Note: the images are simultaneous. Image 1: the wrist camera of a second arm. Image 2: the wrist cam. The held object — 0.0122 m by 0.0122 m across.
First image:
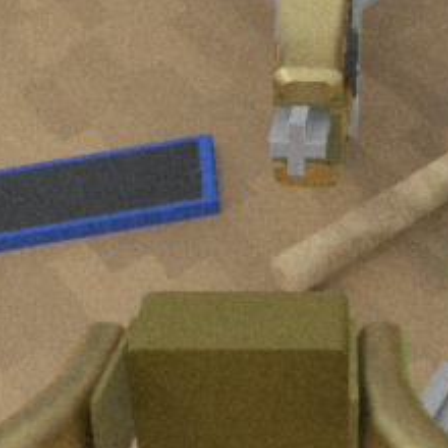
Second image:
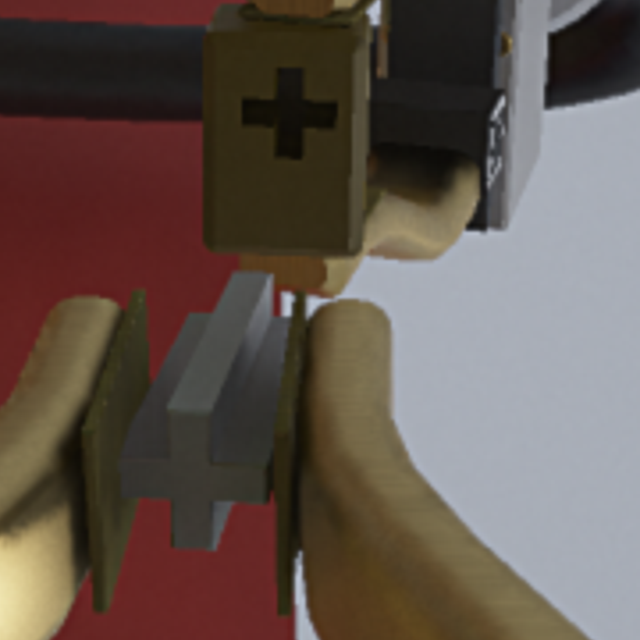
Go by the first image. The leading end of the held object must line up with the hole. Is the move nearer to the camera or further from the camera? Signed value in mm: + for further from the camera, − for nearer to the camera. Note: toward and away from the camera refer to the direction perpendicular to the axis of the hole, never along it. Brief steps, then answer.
The first image: leading end at (296, 150), hole at (282, 337)
The second image: leading end at (254, 331), hole at (289, 113)
Let g be the gap along the axis, d the offset away from the first image's camera, and s the offset to the right in the first image
s ≈ -0.7 mm
In the first image it looks 40.1 mm out along the axis: 0.61 g - 0.79 d = 40.1
In the second image it looks 0.8 mm across the axis (right is positive): -0.96 d - 0.28 s = 0.8
Solving: g = 64.9 mm, d = -0.6 mm
Answer: 0.6
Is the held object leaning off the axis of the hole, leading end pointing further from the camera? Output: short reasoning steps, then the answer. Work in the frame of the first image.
Leading end at (296, 150)
20 mm back along its center line: (303, 118)
If it were straight, that would be at (300, 111)
The difference has a component of 6.4 px further from the camera
At about 3.92 px/mm, that's 6.4 / 3.92 = 1.6 mm
Its back end leans asin(1.6 / 20) = 5° that way, so its leading end points nearer to the camera
Answer: no
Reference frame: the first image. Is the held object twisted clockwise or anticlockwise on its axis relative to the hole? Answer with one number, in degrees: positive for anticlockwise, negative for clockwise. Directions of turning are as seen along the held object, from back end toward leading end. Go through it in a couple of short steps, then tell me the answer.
Across its leading end, its midline runs from (268, 149) to (324, 151)
Matched to the hole, that would run from (268, 150) to (324, 150)
So it's rolled about 2° anticlockwise
Answer: 2
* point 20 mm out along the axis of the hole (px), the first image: (288, 268)
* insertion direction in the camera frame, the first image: [0.00, 0.51, -0.86]
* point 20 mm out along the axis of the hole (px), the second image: (278, 165)
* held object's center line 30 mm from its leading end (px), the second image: (190, 482)
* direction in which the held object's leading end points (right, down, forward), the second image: [0.11, -0.31, 0.94]
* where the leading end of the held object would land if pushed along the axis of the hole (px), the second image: (294, 118)
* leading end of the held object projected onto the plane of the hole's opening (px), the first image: (278, 334)
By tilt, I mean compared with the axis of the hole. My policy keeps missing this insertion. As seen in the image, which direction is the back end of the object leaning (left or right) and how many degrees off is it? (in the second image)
Left, 5 degrees
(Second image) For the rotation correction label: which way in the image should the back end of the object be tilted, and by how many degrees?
Right, 5°
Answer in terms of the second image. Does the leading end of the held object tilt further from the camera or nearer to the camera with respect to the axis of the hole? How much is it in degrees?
further, 1°
